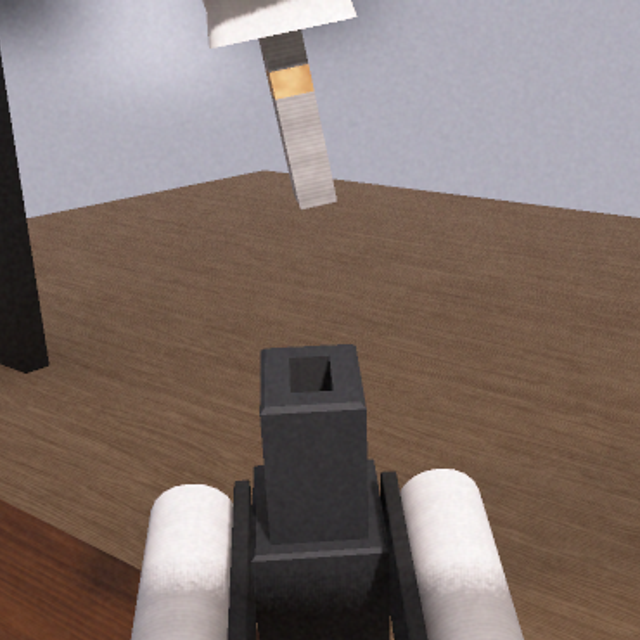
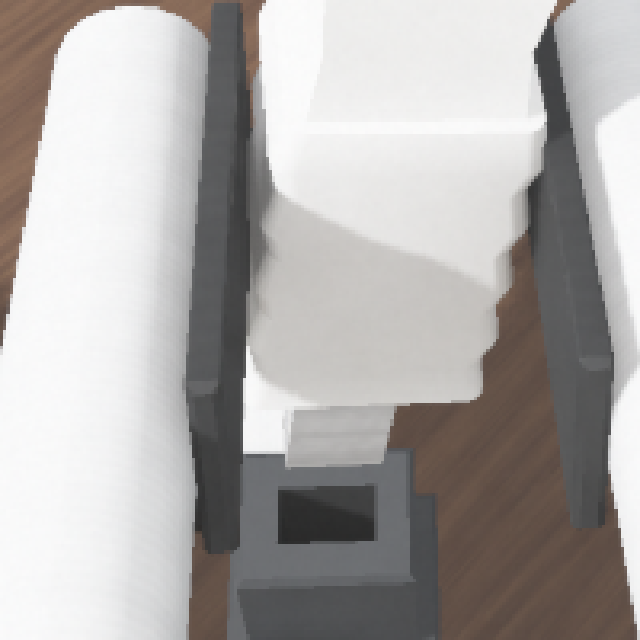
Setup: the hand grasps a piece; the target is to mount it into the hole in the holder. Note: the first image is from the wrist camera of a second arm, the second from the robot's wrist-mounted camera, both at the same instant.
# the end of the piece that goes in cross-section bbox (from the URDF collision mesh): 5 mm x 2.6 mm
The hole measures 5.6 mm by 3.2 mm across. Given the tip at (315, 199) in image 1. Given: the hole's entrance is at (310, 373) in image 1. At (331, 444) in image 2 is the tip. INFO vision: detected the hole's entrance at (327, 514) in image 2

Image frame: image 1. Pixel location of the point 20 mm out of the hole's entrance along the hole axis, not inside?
(297, 110)
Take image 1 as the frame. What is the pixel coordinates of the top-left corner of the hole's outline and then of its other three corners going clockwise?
(288, 357), (329, 355), (333, 390), (290, 392)
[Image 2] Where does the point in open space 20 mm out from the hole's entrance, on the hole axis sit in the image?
(312, 377)
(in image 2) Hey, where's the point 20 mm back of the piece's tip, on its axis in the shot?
(377, 206)
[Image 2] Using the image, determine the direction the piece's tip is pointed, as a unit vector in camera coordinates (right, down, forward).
[-0.16, 0.73, 0.66]
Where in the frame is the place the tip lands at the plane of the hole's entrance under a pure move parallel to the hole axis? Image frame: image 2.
(339, 530)
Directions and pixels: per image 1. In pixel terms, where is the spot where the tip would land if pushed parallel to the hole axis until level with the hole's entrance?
(322, 368)
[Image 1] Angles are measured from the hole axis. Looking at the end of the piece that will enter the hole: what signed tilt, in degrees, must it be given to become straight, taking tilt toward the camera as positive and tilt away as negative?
-8°
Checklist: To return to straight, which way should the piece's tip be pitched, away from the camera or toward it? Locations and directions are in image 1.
The tip should be pitched 8° away from the camera.
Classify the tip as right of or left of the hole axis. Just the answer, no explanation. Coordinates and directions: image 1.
Right
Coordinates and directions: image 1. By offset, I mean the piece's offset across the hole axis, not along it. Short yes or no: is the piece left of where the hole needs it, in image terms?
No
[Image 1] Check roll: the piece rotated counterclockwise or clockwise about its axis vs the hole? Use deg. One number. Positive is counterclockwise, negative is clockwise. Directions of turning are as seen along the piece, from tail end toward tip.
5
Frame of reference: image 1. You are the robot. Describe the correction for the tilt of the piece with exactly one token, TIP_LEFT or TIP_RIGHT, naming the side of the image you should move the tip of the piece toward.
TIP_LEFT
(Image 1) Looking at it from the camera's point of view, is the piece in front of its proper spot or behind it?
behind
